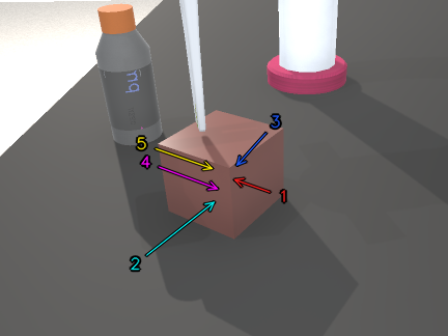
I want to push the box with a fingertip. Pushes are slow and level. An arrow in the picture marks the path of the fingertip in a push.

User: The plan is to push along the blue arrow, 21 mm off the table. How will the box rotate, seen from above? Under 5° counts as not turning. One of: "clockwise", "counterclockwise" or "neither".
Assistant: neither
